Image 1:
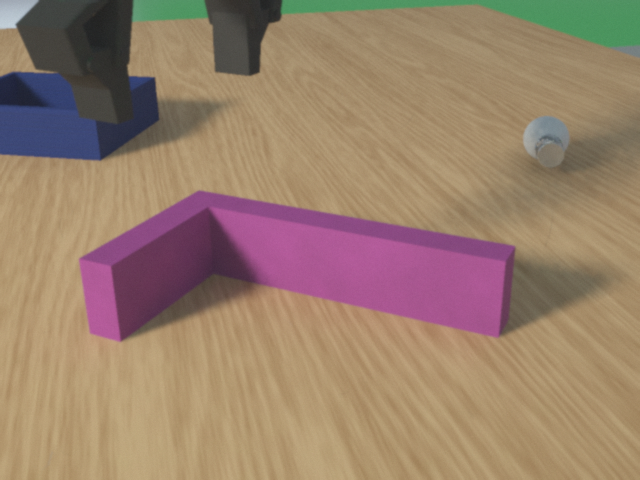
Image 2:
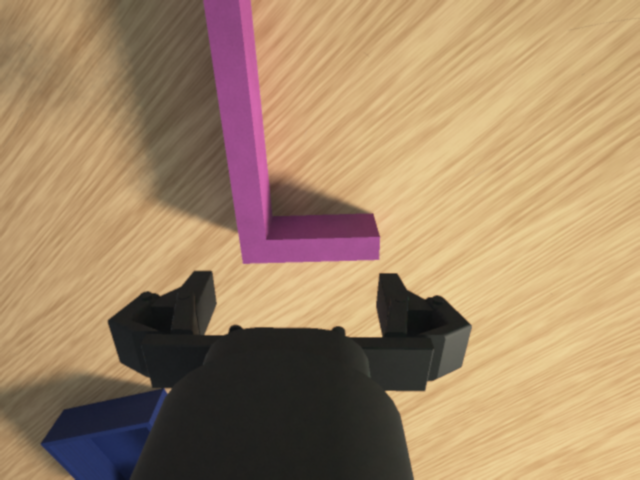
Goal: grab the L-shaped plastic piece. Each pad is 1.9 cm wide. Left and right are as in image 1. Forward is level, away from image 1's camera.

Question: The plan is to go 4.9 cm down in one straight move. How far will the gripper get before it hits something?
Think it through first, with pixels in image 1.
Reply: Path of the gripper's tip: [178, 92] to [188, 205]
Height above the table: 9.3 cm to 4.4 cm
Nothing is in the way.
Answer: All the way
